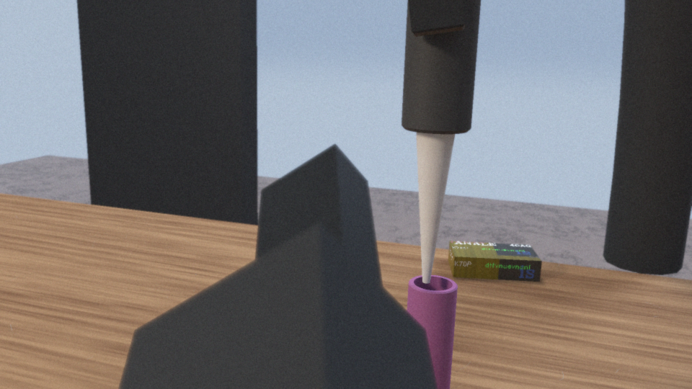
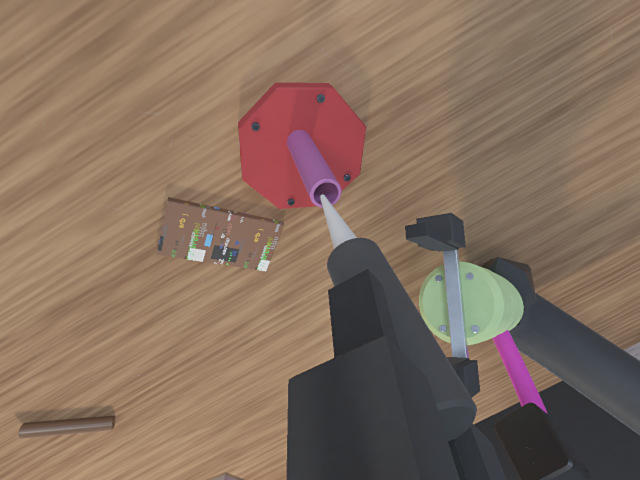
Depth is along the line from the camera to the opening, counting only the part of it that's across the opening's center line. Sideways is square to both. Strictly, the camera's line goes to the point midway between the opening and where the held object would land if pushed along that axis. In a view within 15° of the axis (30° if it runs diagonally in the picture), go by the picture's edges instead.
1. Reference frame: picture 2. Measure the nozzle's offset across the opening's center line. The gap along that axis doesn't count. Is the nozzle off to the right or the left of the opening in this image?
The left
